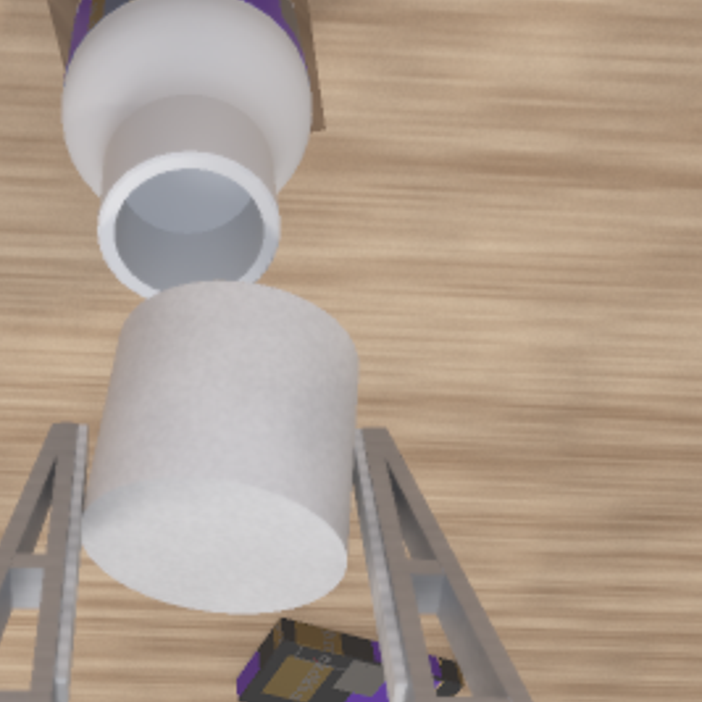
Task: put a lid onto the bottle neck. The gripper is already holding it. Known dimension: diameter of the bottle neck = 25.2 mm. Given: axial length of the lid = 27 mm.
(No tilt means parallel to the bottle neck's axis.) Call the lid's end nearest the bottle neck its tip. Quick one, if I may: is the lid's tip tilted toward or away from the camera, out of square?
Toward
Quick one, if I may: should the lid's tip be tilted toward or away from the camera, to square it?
Away
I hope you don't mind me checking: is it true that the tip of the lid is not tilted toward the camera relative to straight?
No
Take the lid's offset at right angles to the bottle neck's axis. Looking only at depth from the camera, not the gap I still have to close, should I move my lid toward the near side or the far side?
Toward the near side.
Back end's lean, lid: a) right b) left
b
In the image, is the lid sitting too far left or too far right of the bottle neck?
Right
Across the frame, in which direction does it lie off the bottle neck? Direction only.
right
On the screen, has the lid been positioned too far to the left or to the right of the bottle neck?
It has been positioned too far to the right.
